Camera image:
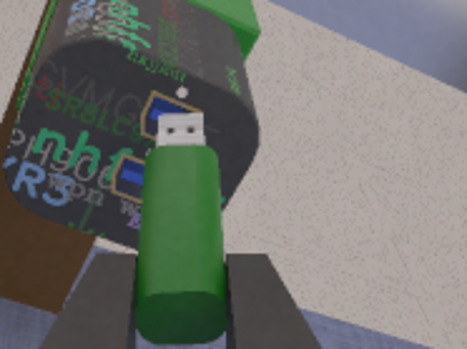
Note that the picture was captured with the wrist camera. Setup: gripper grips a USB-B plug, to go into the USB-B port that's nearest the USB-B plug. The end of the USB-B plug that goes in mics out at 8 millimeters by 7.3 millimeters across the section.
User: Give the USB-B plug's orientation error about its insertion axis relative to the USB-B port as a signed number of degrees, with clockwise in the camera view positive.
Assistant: -28.8°

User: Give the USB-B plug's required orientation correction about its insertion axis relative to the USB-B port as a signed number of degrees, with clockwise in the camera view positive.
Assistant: 28.8°

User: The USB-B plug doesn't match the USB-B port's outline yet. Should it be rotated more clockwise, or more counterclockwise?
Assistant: It should be rotated more clockwise.

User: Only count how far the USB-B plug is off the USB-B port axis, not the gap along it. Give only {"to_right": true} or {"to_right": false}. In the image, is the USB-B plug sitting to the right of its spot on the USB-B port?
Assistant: {"to_right": true}

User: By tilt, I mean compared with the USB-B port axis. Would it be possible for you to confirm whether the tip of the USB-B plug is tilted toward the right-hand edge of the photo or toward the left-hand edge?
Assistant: It is tilted toward the right-hand edge.

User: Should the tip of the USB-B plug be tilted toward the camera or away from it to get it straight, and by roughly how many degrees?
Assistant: Away from the camera, 4.3°

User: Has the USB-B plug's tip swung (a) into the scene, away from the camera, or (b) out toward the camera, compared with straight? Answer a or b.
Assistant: b

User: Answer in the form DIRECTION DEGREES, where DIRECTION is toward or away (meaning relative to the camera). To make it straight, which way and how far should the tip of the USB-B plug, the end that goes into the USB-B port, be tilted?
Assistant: away 4.3

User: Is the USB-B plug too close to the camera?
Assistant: Yes.

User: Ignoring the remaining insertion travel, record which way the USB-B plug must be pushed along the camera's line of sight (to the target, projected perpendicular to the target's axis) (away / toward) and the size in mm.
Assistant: Away, 2.4 mm
